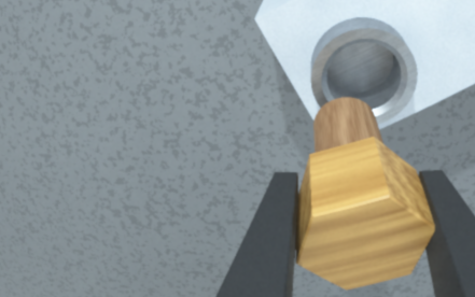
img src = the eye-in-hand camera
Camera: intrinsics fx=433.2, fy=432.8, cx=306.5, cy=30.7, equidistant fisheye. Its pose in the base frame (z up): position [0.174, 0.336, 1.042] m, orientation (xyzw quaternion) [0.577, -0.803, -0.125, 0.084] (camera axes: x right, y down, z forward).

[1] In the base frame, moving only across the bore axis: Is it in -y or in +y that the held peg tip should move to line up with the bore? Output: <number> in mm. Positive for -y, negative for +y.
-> 11.3

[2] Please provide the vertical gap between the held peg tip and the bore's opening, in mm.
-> 7.7 mm

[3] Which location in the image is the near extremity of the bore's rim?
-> (358, 44)

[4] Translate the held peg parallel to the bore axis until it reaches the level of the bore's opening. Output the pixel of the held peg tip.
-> (343, 114)

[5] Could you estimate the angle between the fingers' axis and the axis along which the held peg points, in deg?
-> 3 deg

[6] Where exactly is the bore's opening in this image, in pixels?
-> (364, 79)

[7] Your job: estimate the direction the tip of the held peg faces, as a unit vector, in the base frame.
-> [0.04, 0.01, -1.00]

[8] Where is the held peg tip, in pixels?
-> (344, 124)

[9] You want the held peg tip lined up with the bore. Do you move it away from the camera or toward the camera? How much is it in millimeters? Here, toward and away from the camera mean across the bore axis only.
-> toward, 12.0 mm

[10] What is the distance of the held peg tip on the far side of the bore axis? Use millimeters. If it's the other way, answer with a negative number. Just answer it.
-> 12.0

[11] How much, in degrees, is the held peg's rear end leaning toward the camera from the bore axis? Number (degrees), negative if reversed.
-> -2

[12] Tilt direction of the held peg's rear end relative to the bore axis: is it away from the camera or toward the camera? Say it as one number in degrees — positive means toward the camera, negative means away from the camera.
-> -2

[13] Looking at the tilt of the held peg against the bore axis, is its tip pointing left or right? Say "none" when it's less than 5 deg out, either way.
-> none

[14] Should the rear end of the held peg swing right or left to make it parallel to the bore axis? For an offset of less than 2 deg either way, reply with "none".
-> none

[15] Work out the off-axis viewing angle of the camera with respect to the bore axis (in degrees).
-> 25 deg

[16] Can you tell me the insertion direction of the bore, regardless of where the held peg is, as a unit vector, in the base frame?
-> [0.00, 0.00, -1.00]

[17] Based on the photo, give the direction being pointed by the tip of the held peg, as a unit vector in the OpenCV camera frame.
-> [-0.01, -0.33, 0.94]

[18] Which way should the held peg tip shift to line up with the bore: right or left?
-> right

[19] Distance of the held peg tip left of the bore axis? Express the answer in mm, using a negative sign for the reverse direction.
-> 10.1

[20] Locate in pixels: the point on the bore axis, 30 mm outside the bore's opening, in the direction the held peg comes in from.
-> (376, 120)

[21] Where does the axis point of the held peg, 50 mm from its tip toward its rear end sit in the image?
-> (362, 225)
